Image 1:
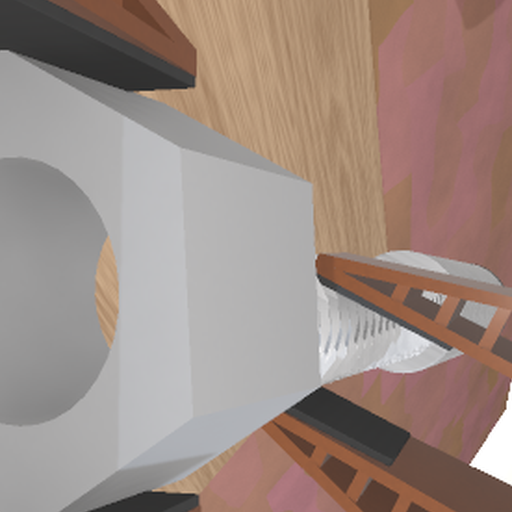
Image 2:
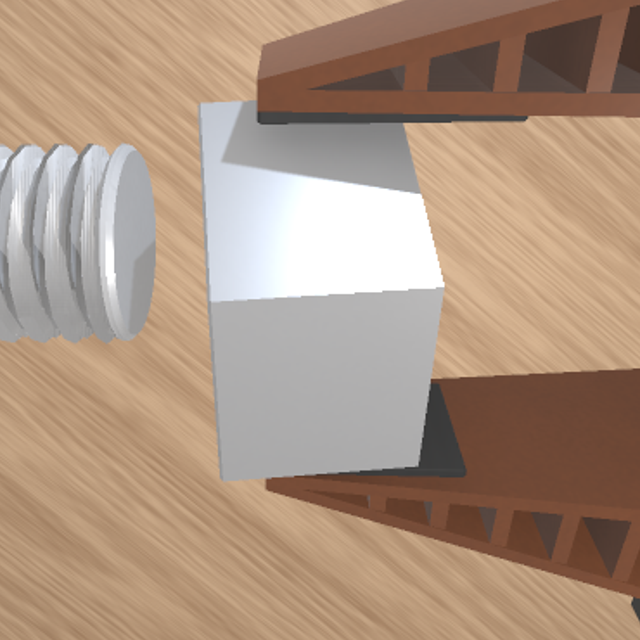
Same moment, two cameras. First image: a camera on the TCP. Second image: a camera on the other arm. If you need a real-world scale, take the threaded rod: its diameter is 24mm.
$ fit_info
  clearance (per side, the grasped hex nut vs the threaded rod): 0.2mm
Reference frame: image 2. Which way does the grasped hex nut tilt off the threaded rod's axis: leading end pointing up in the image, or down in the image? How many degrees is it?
down, 4°

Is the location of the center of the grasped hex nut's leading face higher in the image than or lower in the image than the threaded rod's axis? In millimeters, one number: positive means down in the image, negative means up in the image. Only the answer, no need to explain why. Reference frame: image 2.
5

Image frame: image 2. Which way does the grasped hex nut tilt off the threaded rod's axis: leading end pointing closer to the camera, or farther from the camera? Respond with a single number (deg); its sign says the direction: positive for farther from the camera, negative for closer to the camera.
-6

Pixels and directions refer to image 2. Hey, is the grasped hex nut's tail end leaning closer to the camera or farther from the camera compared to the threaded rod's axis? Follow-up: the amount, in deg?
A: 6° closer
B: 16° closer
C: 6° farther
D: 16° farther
C

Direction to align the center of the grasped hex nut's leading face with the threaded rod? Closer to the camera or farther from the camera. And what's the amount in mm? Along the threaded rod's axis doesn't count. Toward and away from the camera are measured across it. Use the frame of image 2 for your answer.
0 mm

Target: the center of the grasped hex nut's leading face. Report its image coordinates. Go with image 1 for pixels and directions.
[175, 292]

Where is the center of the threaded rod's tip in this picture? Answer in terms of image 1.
[201, 328]

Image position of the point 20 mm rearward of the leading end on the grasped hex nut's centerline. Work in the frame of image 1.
[16, 292]

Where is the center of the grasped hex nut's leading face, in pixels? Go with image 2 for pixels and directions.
[209, 285]

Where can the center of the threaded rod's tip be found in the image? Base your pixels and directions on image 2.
[137, 242]

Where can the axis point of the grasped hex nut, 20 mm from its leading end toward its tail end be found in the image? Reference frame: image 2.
[376, 275]

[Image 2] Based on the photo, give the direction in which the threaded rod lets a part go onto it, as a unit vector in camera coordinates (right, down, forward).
[-1.00, 0.00, 0.06]

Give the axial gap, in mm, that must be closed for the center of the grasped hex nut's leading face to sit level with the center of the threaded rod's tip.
9 mm

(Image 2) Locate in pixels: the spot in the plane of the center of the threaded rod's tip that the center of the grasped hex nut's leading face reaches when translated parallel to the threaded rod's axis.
[138, 285]

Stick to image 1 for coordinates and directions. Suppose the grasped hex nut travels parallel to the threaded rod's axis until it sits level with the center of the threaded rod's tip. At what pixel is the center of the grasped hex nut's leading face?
[215, 292]

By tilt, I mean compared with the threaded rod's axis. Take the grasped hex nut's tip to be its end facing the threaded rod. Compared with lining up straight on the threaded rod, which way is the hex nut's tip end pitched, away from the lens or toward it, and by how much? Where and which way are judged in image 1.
Toward the lens, 7°

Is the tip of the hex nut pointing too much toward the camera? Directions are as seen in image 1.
Yes
